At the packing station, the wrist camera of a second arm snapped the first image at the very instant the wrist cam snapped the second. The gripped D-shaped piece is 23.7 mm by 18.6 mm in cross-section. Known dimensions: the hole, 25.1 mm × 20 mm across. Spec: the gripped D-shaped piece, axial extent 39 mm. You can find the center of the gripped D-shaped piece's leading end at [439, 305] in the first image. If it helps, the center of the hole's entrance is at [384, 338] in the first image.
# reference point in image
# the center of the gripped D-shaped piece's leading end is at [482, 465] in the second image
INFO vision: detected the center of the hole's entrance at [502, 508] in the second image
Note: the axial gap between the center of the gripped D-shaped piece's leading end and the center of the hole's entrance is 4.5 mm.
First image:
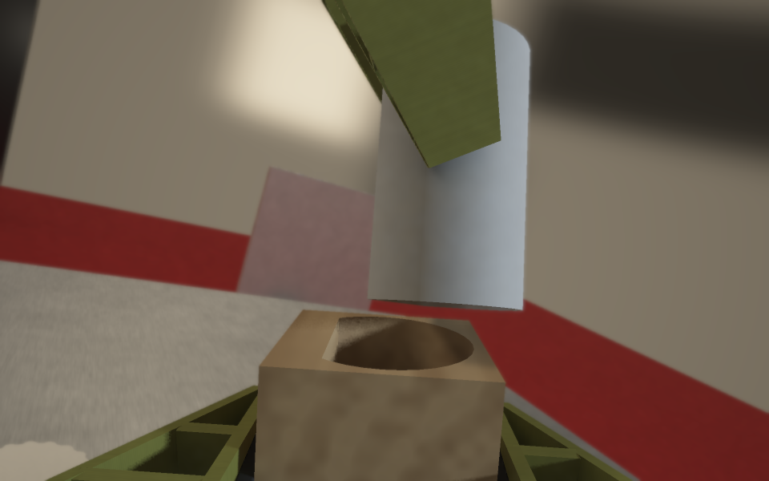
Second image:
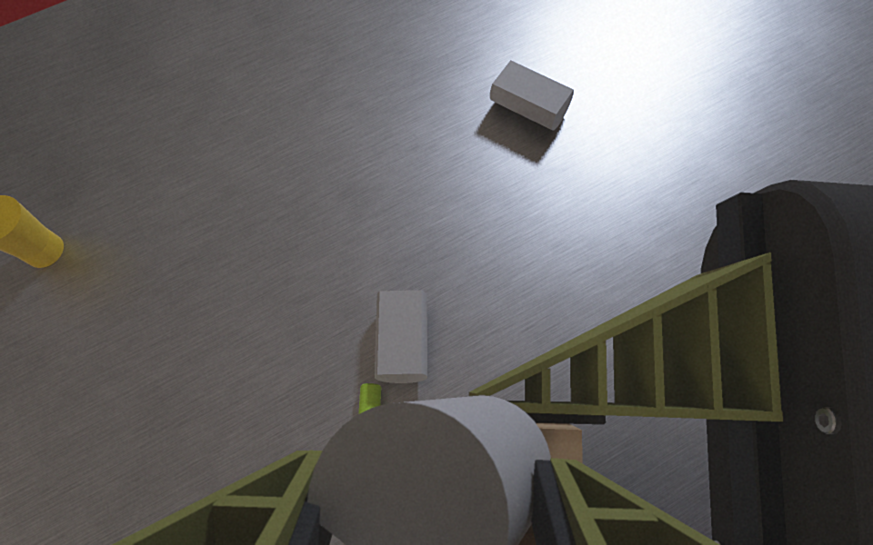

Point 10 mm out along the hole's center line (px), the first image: [388, 269]
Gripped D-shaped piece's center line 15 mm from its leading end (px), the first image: [445, 206]
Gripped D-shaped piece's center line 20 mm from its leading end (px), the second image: [450, 484]
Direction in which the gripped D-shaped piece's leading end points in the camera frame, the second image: [0.30, 0.18, 0.94]
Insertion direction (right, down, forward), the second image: [0.06, 0.18, 0.98]
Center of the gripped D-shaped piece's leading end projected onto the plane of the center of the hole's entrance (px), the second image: [482, 461]
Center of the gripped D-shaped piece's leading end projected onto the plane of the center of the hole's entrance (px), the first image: [437, 335]
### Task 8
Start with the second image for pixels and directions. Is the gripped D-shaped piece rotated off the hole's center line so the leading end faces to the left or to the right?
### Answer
Right
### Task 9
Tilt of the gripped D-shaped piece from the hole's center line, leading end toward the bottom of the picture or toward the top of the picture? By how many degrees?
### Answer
0.6 degrees down
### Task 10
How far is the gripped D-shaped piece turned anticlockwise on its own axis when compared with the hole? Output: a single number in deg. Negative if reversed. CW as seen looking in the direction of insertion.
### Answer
-28.6
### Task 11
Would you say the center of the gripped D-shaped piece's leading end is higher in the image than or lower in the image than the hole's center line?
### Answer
Higher
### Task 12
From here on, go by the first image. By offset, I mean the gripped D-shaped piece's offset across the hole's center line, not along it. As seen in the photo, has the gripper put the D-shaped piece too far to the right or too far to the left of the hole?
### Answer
It has put it too far to the right.
